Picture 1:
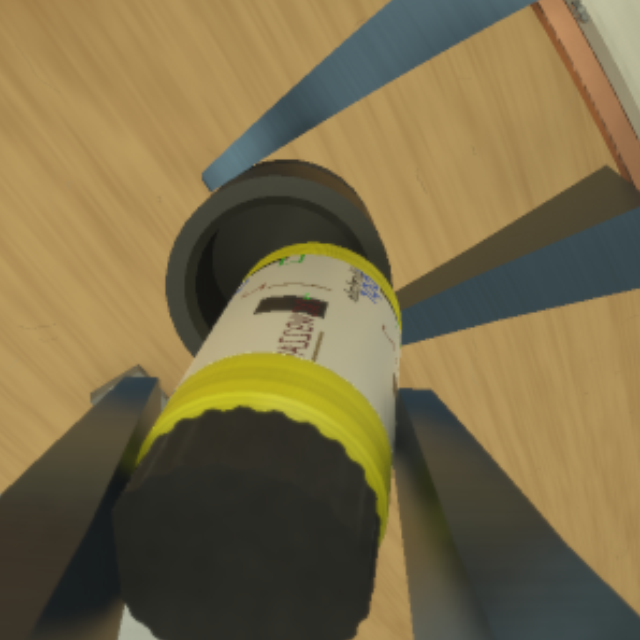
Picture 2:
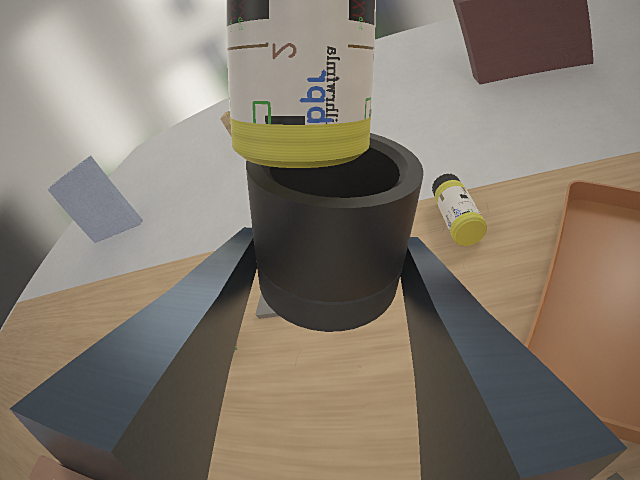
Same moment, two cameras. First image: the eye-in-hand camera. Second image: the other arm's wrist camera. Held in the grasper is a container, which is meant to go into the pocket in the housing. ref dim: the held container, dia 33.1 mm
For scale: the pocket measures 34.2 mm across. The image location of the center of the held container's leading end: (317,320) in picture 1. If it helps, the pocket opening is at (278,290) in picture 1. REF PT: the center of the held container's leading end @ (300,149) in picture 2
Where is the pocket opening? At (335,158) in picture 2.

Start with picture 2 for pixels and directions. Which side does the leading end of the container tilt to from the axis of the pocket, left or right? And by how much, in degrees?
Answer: right, 1 degree
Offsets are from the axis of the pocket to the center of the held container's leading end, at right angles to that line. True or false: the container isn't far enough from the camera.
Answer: True
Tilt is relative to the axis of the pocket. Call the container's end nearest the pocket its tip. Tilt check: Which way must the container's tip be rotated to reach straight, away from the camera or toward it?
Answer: The tip must be rotated 9° away from the camera.
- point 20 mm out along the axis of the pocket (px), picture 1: (272,318)
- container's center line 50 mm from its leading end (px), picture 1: (273,458)
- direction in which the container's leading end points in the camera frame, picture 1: [0.20, -0.47, 0.86]
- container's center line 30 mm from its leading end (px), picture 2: (301,26)
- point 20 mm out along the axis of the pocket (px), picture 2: (339,83)
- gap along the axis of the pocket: 3.9 mm
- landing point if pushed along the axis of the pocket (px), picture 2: (300,164)
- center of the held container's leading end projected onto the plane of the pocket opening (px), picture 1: (317,314)
